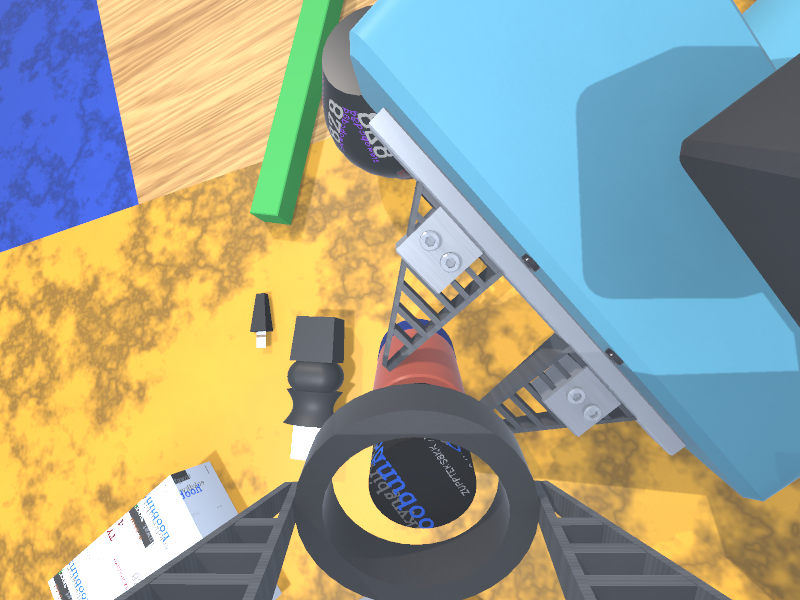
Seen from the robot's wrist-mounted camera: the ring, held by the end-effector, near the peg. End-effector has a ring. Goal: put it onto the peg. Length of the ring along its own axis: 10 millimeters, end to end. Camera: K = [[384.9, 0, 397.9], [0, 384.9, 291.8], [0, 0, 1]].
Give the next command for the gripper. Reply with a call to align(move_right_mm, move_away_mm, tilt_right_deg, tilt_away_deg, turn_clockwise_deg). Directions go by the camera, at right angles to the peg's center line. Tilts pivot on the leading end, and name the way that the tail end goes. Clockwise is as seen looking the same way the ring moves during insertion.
align(1.6, 4.9, 0, 0, 0)
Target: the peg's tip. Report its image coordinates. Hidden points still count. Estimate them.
(422, 486)
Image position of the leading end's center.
(414, 479)
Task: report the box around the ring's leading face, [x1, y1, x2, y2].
[306, 383, 524, 562]
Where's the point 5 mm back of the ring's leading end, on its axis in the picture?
(415, 498)
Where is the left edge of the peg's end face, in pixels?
(368, 486)
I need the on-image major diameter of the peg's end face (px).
108 px
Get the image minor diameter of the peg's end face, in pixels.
88 px
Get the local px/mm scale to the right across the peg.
4.4
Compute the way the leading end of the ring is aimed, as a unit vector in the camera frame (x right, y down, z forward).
[0.03, -0.28, 0.96]
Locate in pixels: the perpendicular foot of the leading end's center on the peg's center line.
(422, 498)
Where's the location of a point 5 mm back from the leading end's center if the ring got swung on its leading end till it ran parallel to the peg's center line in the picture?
(415, 498)
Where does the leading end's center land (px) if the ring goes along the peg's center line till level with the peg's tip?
(414, 468)
